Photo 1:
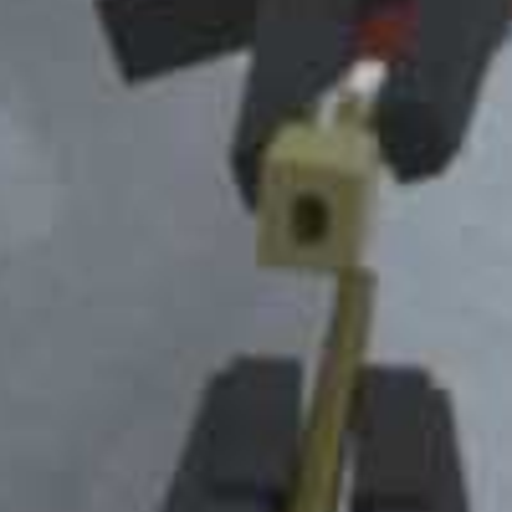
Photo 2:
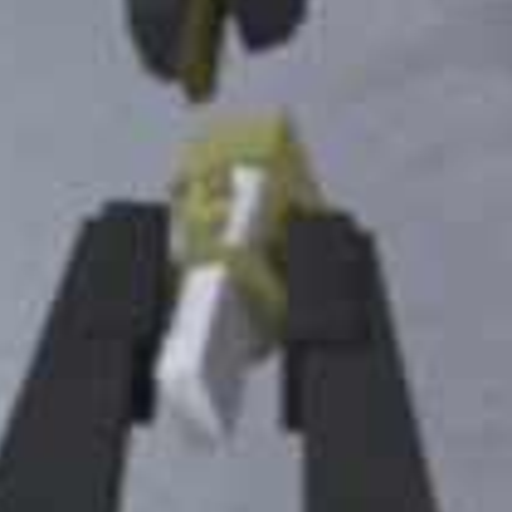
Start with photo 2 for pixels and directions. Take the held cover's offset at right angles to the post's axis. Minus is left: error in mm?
9.1 mm

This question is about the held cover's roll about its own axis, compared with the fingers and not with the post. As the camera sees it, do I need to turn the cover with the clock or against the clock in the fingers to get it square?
with

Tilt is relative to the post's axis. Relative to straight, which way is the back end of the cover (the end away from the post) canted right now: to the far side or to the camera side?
Far side

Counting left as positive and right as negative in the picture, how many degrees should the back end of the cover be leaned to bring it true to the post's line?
-5°

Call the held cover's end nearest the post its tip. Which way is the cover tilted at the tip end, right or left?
Right
